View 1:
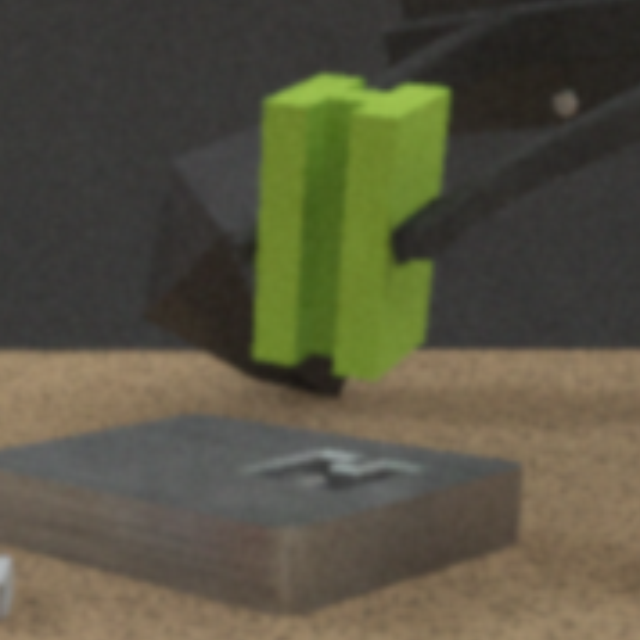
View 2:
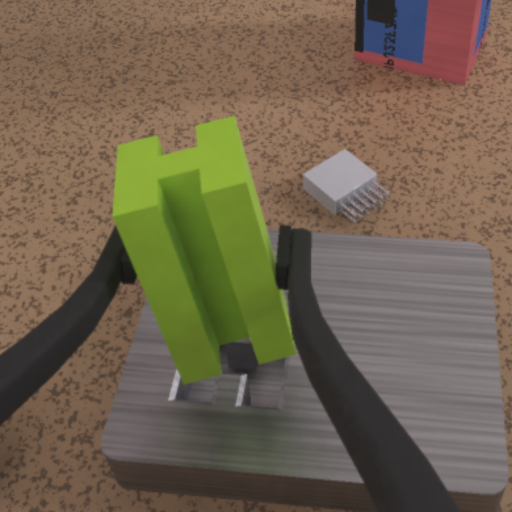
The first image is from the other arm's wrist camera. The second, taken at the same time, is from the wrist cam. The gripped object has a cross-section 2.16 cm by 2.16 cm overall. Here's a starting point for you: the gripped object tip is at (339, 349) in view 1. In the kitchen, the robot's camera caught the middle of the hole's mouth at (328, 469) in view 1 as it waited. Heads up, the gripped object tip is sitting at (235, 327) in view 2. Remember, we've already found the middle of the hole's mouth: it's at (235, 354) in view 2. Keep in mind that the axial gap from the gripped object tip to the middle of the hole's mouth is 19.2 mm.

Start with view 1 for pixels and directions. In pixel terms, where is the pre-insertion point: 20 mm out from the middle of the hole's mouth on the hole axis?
(331, 349)

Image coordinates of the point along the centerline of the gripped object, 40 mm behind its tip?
(358, 99)

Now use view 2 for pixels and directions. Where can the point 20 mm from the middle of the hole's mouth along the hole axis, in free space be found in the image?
(226, 300)

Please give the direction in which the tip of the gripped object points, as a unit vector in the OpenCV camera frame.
[0.18, 0.82, 0.54]

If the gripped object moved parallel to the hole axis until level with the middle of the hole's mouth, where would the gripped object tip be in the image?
(243, 379)

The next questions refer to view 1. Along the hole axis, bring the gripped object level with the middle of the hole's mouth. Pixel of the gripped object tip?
(337, 461)

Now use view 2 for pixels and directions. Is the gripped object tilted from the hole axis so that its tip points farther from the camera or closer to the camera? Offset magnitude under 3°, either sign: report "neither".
Closer

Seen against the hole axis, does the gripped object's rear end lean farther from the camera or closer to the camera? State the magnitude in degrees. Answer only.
Farther, 11°

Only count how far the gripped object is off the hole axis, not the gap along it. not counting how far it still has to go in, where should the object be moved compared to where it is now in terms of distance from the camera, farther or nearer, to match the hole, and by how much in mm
farther, 6.2 mm

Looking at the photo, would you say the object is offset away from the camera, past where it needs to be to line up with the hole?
No

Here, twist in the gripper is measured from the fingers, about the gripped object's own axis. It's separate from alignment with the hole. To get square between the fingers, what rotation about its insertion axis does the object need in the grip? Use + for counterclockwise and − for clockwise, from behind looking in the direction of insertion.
-11°

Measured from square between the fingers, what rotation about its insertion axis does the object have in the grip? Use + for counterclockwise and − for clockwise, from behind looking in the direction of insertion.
11°

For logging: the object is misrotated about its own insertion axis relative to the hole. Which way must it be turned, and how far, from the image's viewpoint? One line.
clockwise 17 degrees

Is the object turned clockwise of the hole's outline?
No.

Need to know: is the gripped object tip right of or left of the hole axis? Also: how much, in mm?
Right, 0.9 mm

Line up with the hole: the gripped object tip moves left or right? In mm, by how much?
Left, 0.9 mm

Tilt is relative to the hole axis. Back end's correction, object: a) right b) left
a

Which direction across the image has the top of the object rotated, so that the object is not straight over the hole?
Left
